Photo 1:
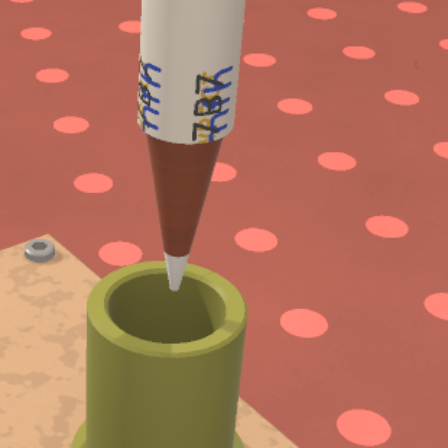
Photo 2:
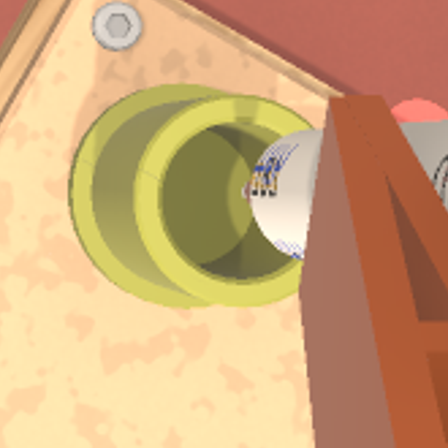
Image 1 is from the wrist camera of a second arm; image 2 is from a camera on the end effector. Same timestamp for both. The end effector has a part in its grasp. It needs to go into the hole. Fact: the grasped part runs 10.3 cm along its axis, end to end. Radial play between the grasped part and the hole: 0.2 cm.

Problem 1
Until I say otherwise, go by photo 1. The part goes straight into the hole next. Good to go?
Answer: Yes. It's lined up and straight, so guide it straight in.
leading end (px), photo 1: [174, 288]
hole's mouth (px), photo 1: [167, 304]
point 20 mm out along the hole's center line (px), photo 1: [175, 162]
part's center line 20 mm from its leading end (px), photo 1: [184, 143]
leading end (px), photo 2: [247, 191]
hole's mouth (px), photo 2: [240, 200]
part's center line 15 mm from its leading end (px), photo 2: [290, 194]
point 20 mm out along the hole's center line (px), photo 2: [298, 205]
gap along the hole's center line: 3 mm
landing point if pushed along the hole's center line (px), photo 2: [240, 191]
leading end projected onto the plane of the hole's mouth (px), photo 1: [173, 305]
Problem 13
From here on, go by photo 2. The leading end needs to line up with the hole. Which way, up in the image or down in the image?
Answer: down
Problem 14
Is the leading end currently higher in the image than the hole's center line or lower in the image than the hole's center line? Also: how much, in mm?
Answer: 1 mm higher
